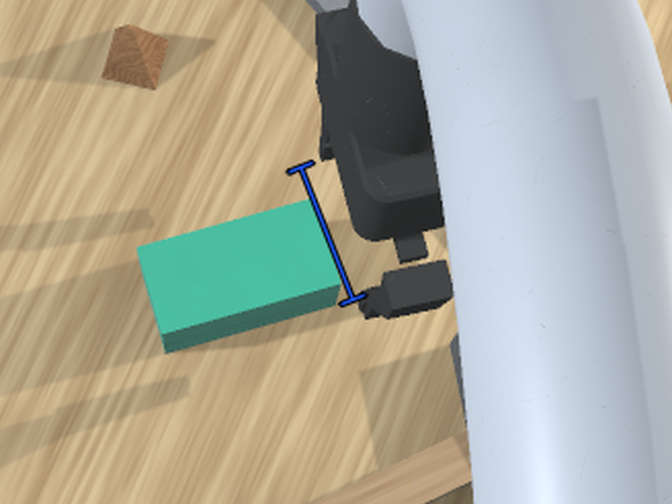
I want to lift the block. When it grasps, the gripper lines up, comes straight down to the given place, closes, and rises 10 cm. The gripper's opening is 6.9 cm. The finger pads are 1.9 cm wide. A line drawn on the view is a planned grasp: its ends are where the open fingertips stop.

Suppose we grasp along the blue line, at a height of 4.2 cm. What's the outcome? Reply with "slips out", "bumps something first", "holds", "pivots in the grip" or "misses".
misses
